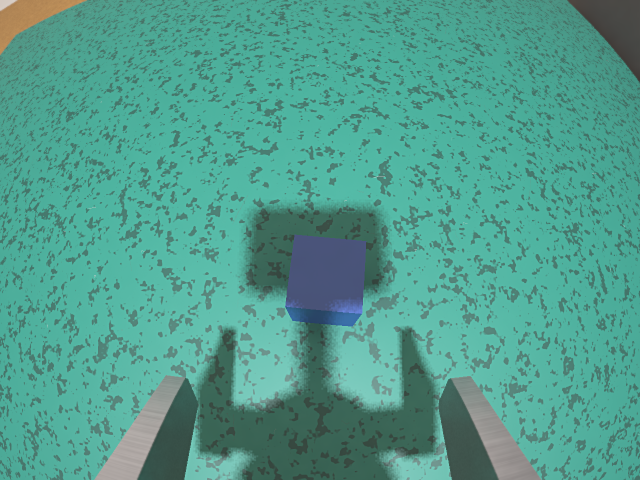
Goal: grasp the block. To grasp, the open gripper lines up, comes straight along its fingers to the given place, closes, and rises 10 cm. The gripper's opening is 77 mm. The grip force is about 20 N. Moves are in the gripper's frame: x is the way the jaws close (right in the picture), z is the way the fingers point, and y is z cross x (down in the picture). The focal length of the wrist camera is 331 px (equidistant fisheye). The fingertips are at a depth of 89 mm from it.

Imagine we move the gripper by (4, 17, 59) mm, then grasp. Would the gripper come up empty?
No
